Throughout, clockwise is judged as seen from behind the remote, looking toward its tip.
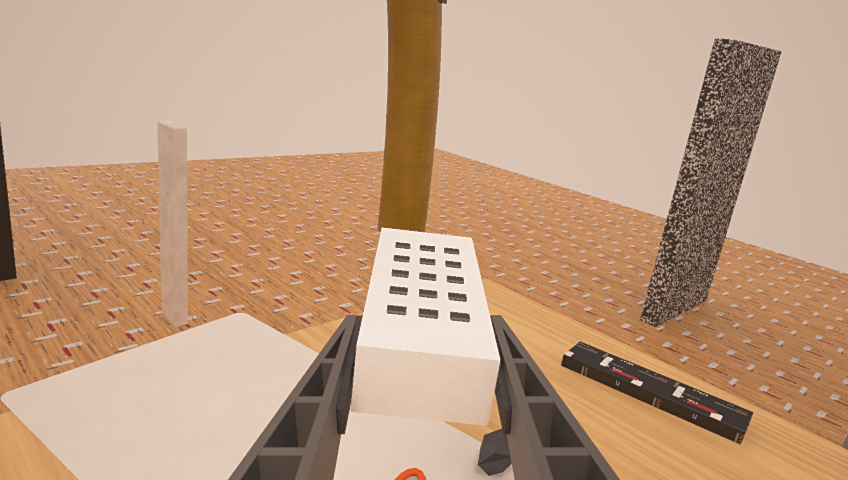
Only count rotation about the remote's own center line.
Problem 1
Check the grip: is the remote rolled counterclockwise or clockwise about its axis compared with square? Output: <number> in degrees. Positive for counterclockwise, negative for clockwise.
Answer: -7
